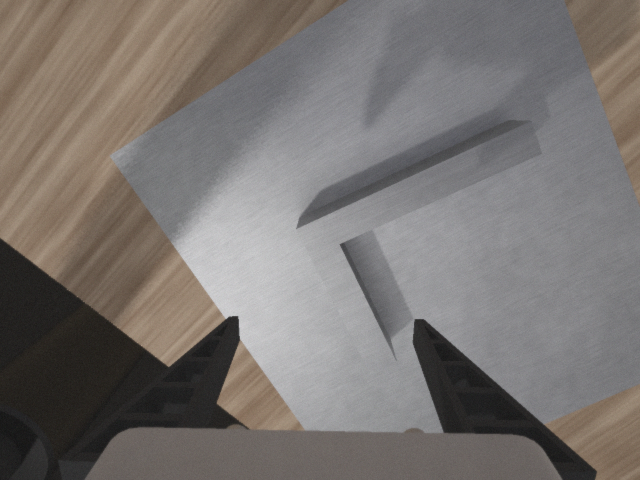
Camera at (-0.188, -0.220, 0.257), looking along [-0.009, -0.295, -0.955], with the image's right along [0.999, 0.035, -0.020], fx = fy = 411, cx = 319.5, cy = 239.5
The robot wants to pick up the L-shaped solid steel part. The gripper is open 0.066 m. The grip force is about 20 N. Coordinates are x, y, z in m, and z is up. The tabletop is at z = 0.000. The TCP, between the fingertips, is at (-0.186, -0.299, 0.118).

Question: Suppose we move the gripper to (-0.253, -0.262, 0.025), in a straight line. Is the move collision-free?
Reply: Yes.

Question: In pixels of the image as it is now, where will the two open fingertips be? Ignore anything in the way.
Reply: (155, 184) and (270, 185)
